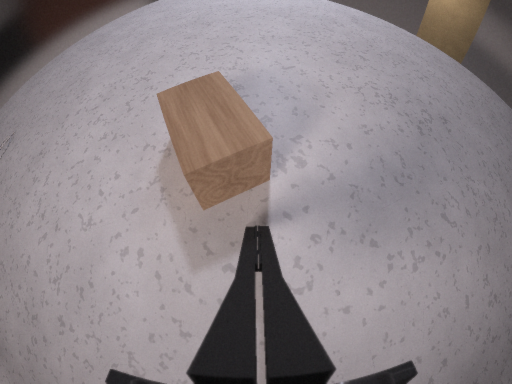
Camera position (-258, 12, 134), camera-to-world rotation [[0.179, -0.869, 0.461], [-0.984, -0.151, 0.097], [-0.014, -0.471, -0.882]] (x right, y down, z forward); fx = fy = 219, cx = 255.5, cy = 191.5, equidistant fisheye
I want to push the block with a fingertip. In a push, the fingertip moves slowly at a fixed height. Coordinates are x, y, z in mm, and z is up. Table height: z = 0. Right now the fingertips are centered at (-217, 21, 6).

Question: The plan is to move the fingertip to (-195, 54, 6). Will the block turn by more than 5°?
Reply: Yes

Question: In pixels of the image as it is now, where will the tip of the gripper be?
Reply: (214, 190)

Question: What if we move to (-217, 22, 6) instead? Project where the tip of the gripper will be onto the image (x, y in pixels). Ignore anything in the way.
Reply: (255, 229)

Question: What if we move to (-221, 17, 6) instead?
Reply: (262, 236)

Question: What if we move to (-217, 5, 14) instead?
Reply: (283, 229)
